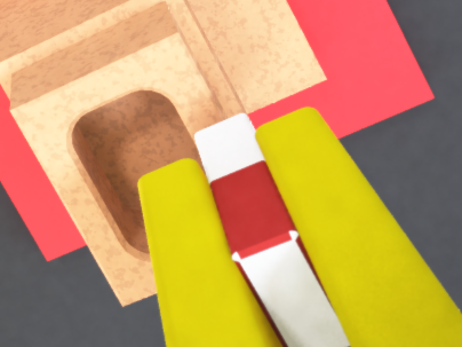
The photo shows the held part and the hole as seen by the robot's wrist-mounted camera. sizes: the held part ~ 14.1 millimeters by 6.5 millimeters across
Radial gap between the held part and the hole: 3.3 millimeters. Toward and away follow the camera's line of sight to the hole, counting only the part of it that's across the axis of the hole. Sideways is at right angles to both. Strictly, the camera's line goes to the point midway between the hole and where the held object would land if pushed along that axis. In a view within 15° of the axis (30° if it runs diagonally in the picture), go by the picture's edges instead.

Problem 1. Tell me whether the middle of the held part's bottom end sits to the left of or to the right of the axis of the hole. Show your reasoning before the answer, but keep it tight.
Tip at (244, 168), hole at (149, 176)
Gap along the axis ≈ 0.6 mm
Pushed straight in, it lands at (243, 166)
Its miss has a component of 92.1 px to the right
Scale that way ≈ 8.62 px/mm
Offset = 92.1 / 8.62 = 10.7 mm
Final answer: right
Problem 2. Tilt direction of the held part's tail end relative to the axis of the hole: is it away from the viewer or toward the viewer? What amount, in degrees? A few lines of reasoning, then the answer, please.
If it were straight, the held part would be seen about 29° from end-on
It's seen about 33° from end-on
Its tail end leans 33 - 29 = 4° away from the viewer, so its tip points toward the viewer
Final answer: 4 degrees away
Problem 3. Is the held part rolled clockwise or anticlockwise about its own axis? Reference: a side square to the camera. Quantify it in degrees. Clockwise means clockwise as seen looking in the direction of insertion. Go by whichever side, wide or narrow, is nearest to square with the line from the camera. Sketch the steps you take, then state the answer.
Across its tip, its midline runs from (222, 177) to (266, 159)
Square to the camera, that would run from (221, 175) to (267, 161)
So it's rolled about 7° anticlockwise
Final answer: 7 degrees anticlockwise
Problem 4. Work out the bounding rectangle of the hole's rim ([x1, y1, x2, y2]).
[71, 93, 227, 256]
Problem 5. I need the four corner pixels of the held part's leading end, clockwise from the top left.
(198, 133), (241, 115), (289, 203), (246, 220)
